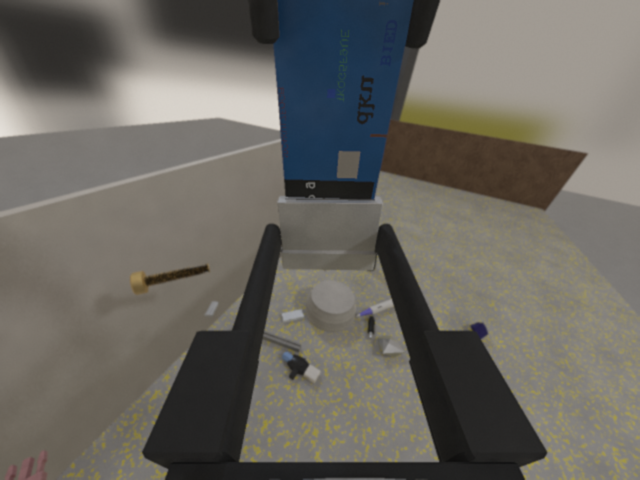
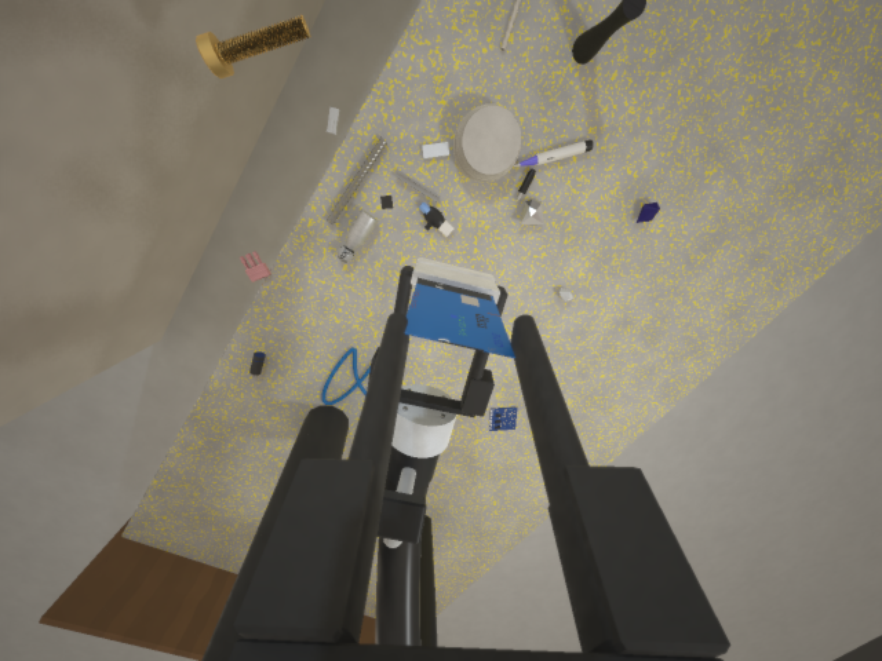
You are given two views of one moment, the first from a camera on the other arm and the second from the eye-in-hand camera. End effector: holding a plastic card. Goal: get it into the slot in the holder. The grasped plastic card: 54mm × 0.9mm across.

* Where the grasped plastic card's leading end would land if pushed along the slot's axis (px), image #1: (329, 199)
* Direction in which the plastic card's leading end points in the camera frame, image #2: [0.03, -0.44, 0.90]
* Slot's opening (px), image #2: (455, 288)
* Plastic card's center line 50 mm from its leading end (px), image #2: (457, 315)
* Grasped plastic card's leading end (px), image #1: (329, 198)
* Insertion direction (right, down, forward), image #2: [0.03, -0.38, 0.93]
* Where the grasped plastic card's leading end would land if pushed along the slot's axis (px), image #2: (455, 287)
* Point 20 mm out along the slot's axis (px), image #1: (330, 166)
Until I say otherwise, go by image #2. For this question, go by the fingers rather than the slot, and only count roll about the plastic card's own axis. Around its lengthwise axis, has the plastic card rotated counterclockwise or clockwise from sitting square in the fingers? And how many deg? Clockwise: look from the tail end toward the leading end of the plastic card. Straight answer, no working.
Clockwise, 12.9°
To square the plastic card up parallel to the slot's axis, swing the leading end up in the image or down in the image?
Down
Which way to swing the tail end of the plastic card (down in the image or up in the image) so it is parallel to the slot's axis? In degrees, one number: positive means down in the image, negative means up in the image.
-4.0
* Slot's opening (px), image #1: (329, 199)
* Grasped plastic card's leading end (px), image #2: (455, 288)
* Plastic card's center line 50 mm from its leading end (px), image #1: (335, 103)
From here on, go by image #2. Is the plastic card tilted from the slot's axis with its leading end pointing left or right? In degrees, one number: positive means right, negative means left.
-0.3
